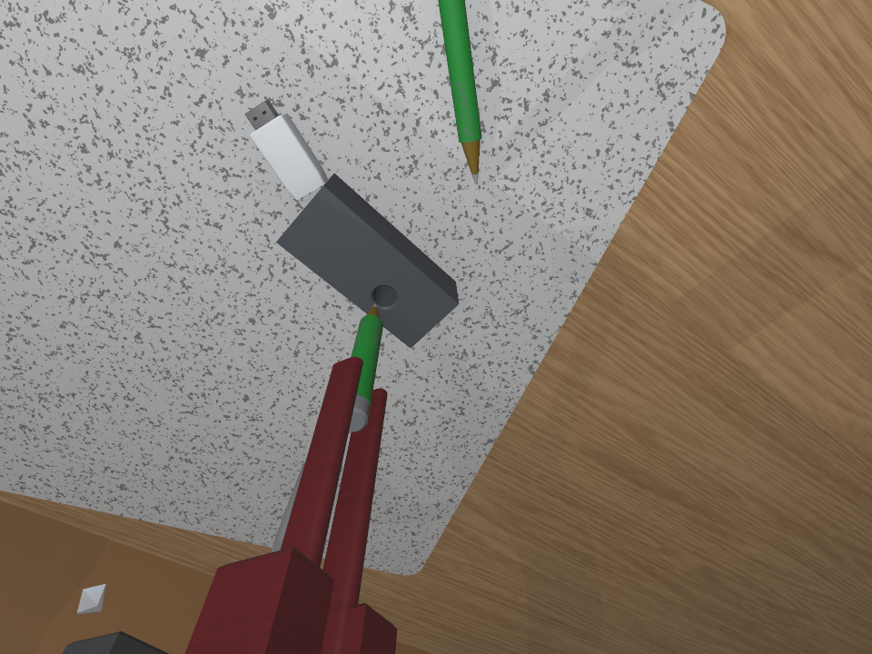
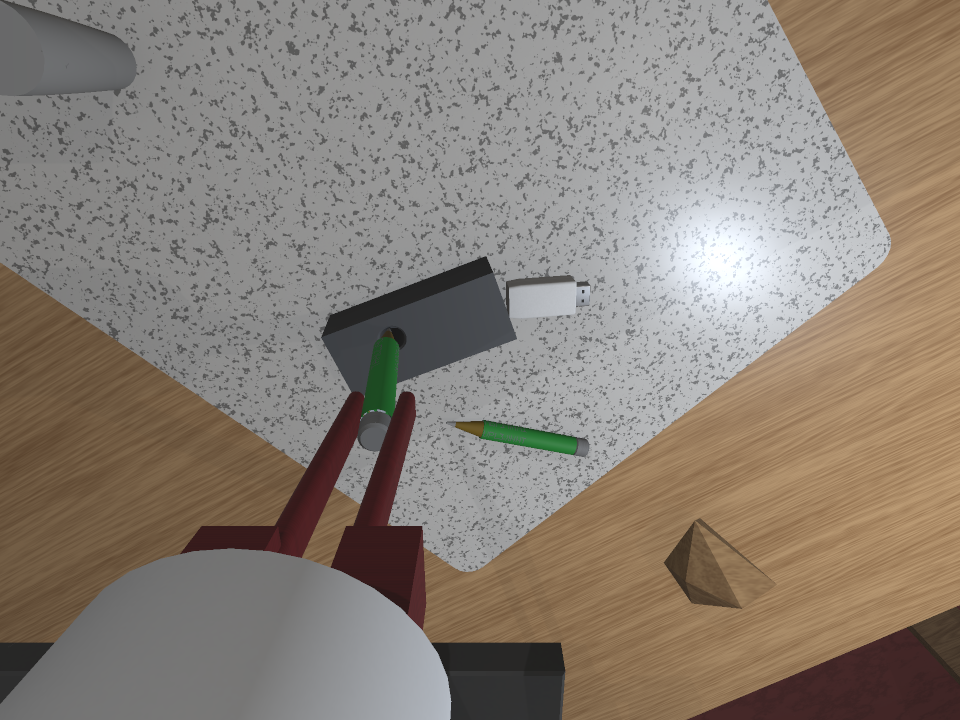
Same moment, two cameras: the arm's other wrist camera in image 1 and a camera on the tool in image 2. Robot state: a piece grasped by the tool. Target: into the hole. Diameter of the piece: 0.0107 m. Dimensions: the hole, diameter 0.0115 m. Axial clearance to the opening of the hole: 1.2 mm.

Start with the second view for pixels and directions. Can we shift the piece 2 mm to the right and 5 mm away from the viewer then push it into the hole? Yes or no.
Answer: Yes. It's already straight, so go ahead.
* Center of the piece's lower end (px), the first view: (375, 304)
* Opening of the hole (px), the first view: (384, 297)
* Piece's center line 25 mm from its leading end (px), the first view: (370, 330)
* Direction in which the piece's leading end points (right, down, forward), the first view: [-0.02, -0.48, 0.88]
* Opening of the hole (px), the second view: (392, 339)
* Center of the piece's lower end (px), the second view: (388, 329)
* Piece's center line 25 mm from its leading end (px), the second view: (385, 353)
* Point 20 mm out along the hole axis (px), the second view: (389, 358)
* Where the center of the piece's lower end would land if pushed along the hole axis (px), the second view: (389, 328)
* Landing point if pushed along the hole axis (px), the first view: (375, 303)
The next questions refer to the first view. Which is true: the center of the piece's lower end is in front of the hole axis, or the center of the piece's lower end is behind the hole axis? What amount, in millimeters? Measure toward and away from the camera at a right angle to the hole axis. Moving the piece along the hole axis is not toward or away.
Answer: 4 mm behind
